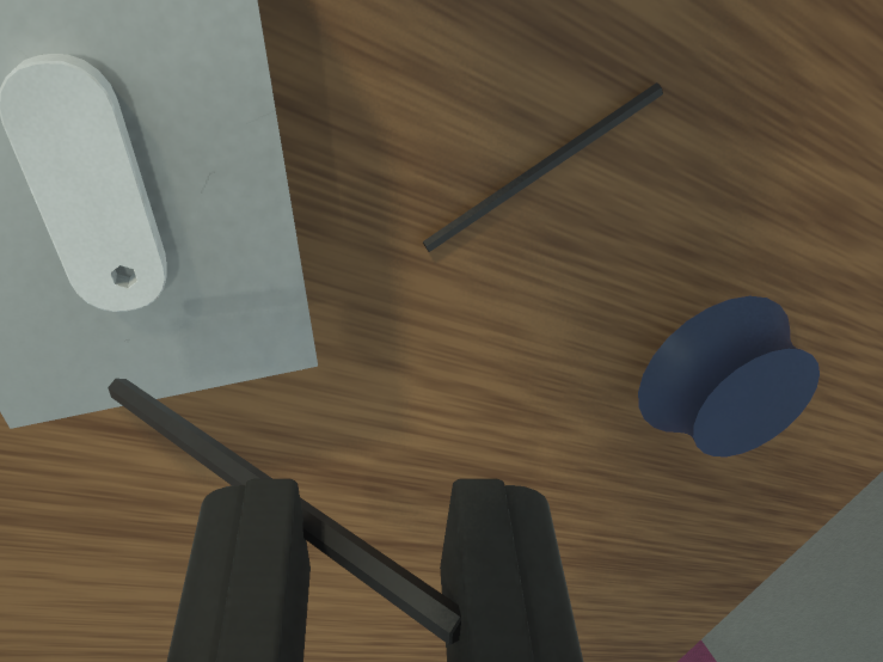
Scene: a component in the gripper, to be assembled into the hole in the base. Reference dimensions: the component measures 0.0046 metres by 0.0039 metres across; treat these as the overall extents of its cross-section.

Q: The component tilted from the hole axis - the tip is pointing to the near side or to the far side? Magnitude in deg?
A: far side, 16°
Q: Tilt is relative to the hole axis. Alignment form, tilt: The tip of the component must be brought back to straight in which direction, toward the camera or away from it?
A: The tip must be brought back 16° toward the camera.
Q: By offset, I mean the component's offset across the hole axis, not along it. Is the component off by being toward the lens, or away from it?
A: Away from the lens, 10.8 mm.
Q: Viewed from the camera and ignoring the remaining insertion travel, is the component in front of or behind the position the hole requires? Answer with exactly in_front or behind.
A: behind
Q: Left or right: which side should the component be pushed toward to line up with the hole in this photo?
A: left
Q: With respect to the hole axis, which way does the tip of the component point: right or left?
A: left
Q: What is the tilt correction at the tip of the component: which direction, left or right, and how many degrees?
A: Right, 30°
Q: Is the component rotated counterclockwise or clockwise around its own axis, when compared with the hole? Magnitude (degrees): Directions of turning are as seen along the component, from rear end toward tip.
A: clockwise, 4°
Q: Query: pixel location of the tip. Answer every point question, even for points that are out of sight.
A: [118, 387]
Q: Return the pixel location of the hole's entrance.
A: [124, 277]
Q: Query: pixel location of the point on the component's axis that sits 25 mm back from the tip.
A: [190, 438]
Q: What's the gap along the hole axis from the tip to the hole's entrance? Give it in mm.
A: 25.9 mm
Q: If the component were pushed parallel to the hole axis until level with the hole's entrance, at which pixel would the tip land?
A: [126, 321]
